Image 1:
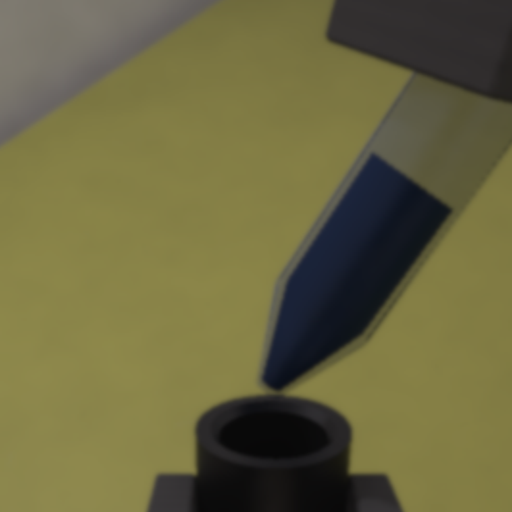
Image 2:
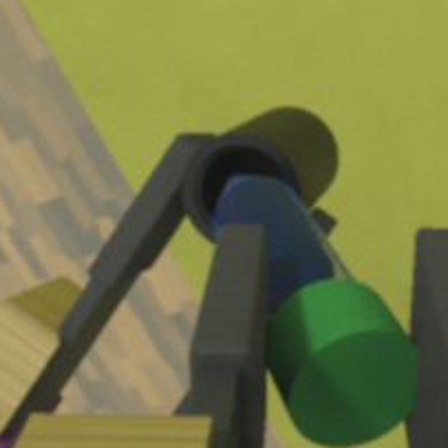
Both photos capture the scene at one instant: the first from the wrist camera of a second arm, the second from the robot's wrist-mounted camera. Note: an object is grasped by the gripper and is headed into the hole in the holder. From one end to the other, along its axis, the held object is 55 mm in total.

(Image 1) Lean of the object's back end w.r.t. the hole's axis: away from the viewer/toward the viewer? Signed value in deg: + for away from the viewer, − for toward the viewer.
5

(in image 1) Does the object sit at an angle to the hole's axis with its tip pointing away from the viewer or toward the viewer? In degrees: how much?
Toward, 5°

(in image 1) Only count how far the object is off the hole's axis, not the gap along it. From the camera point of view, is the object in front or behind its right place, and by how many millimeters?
Behind, 2.4 mm

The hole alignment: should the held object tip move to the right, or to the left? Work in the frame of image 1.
Right

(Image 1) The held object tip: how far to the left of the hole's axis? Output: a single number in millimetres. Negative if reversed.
0.9

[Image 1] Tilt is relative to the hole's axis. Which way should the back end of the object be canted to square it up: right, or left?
It should be canted left.

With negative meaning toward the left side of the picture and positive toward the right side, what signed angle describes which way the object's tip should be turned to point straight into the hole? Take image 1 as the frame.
+32°
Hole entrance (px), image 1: (273, 428)
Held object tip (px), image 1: (267, 390)
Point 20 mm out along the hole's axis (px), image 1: (277, 274)
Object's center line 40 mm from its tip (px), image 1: (467, 101)
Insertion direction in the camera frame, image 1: [0.00, 0.86, 0.51]
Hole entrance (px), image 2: (240, 193)
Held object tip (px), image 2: (237, 183)
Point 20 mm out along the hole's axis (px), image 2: (203, 221)
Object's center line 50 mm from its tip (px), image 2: (344, 367)
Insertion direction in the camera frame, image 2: [0.19, -0.26, 0.95]
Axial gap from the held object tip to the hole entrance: 4.2 mm
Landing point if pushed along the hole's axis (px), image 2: (244, 178)
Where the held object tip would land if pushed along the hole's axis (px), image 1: (266, 419)
